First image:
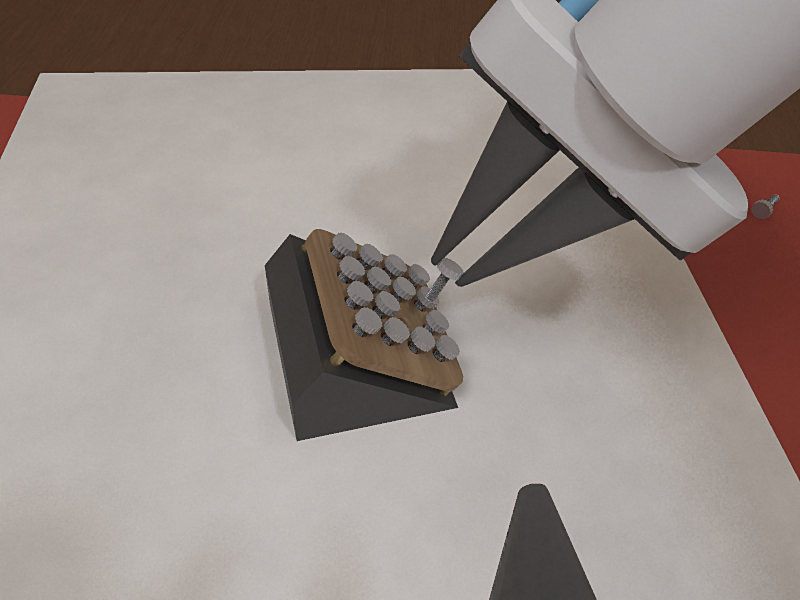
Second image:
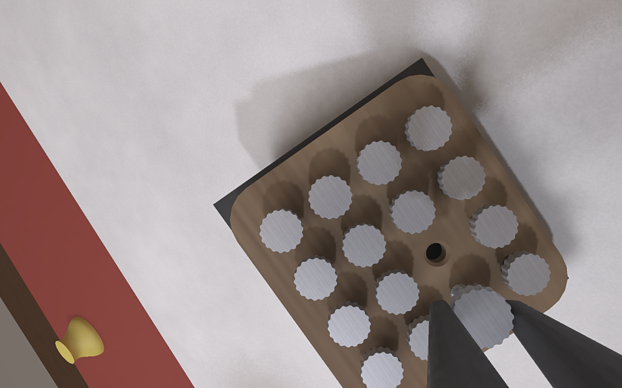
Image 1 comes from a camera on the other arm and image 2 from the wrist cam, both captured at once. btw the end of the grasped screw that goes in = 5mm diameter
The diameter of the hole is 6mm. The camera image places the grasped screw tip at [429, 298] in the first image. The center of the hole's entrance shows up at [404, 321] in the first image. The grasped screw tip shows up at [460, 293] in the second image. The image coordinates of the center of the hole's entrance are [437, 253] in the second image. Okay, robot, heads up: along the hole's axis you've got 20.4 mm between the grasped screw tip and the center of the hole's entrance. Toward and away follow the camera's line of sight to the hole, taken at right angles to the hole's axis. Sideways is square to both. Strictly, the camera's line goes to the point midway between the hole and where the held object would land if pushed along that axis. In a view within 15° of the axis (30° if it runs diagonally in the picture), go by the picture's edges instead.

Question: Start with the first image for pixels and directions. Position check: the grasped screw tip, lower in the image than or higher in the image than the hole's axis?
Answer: lower
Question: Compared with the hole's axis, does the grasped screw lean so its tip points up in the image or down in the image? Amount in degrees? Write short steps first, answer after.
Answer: Tip at [429, 298]
10 mm back along its center line: [440, 282]
If it were straight, that would be at [443, 284]
The difference has a component of 3.6 px up in the image
At about 2.22 px/mm, that's 3.6 / 2.22 = 1.6 mm
Its tail end leans asin(1.6 / 10) = 9° that way, so its tip points down in the image
So: down, 9 deg
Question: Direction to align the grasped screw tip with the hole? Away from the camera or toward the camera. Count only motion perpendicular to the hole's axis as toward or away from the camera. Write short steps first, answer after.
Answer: The first image: tip at [429, 298], hole at [404, 321]
The second image: tip at [460, 293], hole at [437, 253]
Let g be the gap along the axis, d the offset away from the first image's camera, and s the offset downward in the first image
s ≈ 0.6 mm
In the first image it looks 15.3 mm out along the axis: 0.88 g + 0.48 d = 15.3
In the second image it looks 4.7 mm across the axis (down is positive): -0.91 d - 0.42 s = 4.7
Solving: g = 20.4 mm, d = -5.4 mm
So: away
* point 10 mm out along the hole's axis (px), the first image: [417, 308]
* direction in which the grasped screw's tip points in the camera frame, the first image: [-0.51, 0.75, 0.42]
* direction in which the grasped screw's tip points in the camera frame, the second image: [0.15, -0.01, 0.99]
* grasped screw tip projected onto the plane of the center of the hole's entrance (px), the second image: [435, 271]
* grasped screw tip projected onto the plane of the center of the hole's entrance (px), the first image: [401, 326]
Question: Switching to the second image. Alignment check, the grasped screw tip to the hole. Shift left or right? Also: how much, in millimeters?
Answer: right, 0.4 mm
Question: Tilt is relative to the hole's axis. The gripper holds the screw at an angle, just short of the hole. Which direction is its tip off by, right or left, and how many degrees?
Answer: Right, 9 degrees
